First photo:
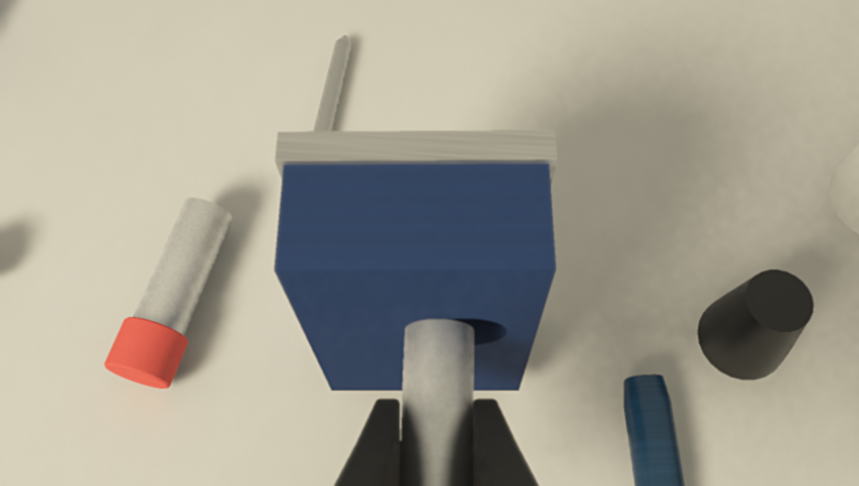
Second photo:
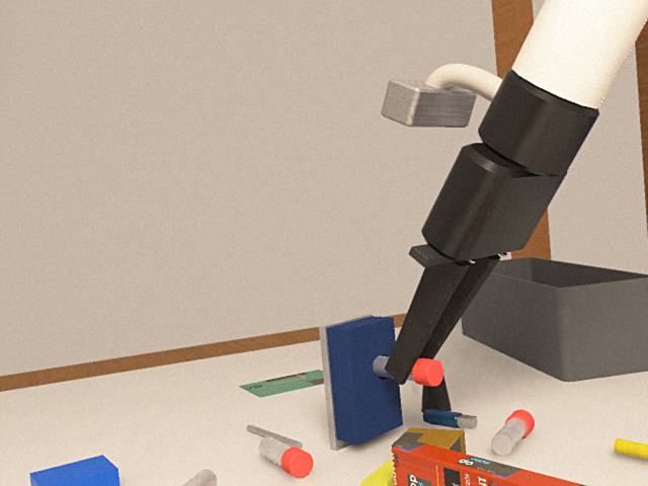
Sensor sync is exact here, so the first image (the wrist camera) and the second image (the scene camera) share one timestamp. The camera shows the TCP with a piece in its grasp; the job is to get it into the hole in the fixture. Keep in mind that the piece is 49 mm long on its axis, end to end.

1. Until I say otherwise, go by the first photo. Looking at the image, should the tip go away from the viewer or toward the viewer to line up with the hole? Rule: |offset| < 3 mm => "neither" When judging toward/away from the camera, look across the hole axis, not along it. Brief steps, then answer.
The first photo: tip at (439, 330), hole at (464, 332)
The second photo: tip at (379, 366), hole at (384, 367)
Let g be the gap along the axis, d the offset away from the first photo's camera, and s the offset to the right in the first photo
s ≈ -5.0 mm
In the first photo it looks -0.4 mm out along the axis: 0.95 g + 0.32 d = -0.4
In the second photo it looks -0.5 mm across the axis (down is positive): 0.95 d - 0.3 s = -0.5
Solving: g = 0.3 mm, d = -2.1 mm
Final answer: neither
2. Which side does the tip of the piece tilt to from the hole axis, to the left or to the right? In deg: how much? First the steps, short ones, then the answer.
Tip at (439, 330)
20 mm back along its center line: (437, 431)
If it were straight, that would be at (439, 432)
The difference has a component of 2.7 px to the left
At about 5.31 px/mm, that's 2.7 / 5.31 = 0.5 mm
Its rear end leans asin(0.5 / 20) = 1° that way, so its tip points to the right
Final answer: right, 1°
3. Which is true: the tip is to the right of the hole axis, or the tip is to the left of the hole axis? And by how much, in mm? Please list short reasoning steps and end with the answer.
Tip at (439, 330), hole at (464, 332)
Gap along the axis ≈ 0.3 mm
Pushed straight in, it lands at (439, 329)
Its miss has a component of 24.8 px to the left
Scale that way ≈ 5.01 px/mm
Offset = 24.8 / 5.01 = 5.0 mm
Final answer: left, 5.0 mm
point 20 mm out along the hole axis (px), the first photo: (465, 432)
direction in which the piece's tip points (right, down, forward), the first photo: [0.03, -0.91, 0.42]
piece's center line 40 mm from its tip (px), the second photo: (425, 371)
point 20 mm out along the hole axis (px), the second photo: (406, 370)
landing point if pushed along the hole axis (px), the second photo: (379, 365)
